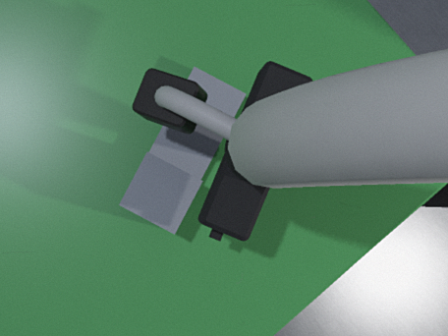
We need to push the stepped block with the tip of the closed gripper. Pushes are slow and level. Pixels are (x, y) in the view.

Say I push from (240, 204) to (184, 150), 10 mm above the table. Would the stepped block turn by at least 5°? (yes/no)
yes
